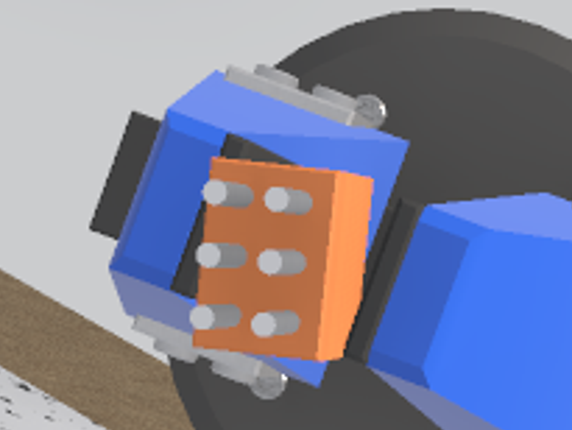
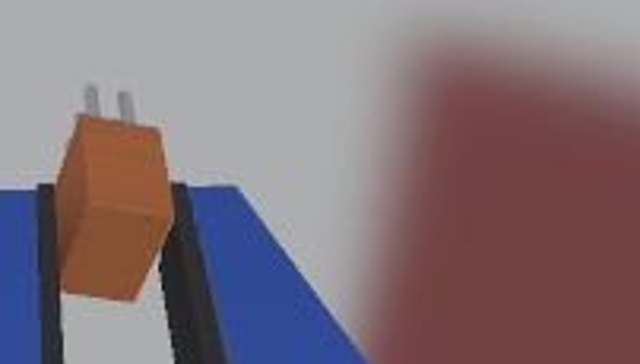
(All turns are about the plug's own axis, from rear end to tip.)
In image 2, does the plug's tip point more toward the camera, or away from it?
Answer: away
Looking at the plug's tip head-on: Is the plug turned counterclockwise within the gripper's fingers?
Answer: yes
